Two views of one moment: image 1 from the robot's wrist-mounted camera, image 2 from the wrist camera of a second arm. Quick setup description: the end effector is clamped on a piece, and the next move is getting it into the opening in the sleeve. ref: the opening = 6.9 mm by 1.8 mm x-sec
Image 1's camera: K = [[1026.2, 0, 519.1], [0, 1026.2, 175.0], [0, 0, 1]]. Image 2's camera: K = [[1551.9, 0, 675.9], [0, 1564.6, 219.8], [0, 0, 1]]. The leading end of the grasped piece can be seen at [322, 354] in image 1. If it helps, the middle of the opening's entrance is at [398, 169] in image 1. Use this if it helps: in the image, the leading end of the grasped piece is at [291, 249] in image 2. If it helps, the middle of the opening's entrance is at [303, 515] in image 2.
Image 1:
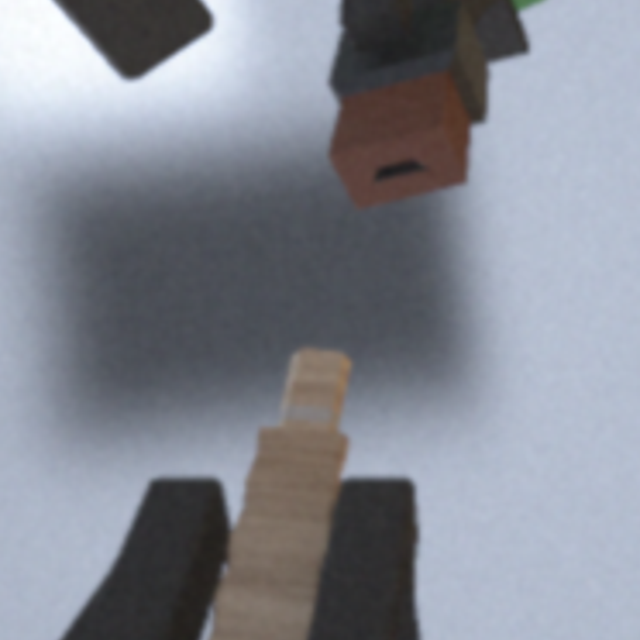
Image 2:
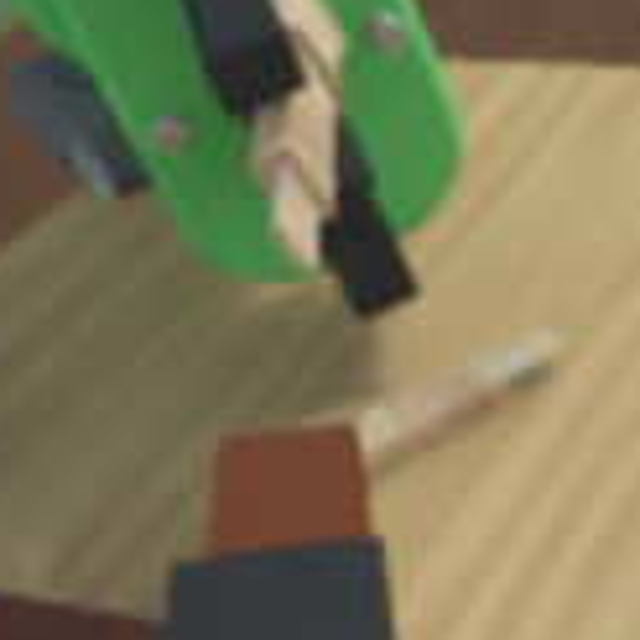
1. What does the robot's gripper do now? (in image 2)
Twist the piece 25 degrees counterclockwise, as seen from its tail end. Move the piece 2 mm right and 4 mm farther from the camera. Then slide it straight in.
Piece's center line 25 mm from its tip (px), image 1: [270, 598]
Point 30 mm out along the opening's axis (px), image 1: [367, 371]
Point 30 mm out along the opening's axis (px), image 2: [311, 282]
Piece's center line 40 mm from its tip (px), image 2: [296, 53]
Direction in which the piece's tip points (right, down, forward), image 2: [0.20, 0.48, -0.85]
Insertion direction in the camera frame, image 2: [0.18, 0.48, -0.86]
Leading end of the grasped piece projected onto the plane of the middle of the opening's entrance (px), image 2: [279, 461]
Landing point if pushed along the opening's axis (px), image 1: [358, 173]
